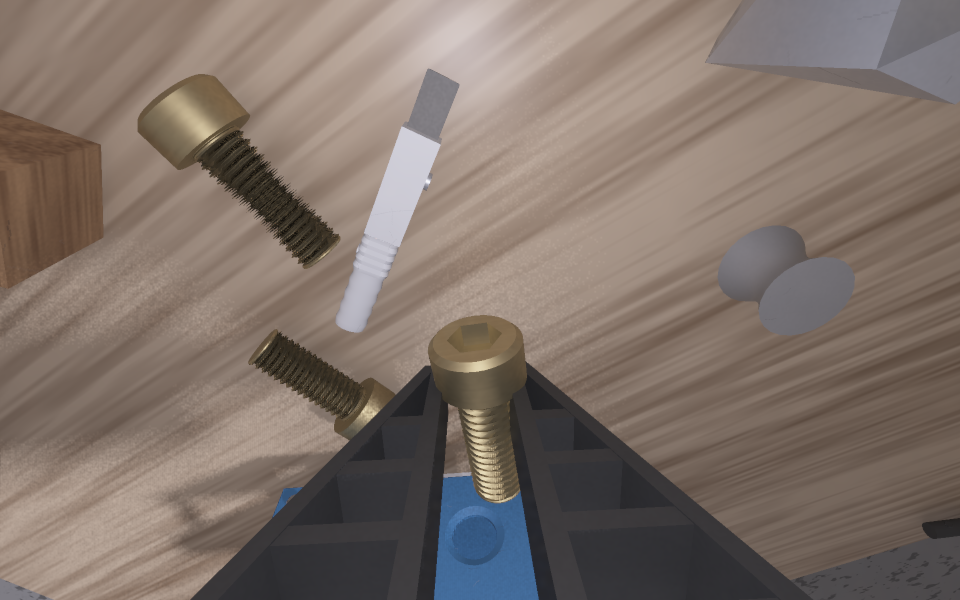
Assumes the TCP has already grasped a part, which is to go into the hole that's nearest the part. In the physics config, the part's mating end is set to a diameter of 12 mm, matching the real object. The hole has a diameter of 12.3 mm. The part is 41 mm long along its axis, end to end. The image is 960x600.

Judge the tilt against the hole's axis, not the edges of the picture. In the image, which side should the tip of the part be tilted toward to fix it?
Left
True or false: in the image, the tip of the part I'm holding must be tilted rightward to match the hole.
False
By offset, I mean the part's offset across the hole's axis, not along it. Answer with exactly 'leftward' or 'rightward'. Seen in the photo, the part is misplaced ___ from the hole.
rightward
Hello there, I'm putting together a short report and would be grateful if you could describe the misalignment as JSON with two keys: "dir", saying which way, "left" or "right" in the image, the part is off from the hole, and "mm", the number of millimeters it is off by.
{"dir": "right", "mm": 7.2}
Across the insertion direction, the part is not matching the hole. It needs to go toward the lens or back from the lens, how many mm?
Back from the lens, 3.1 mm.
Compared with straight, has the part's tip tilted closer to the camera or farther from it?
Closer to the camera.
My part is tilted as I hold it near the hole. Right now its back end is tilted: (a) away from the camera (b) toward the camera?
a
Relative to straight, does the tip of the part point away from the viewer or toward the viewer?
toward
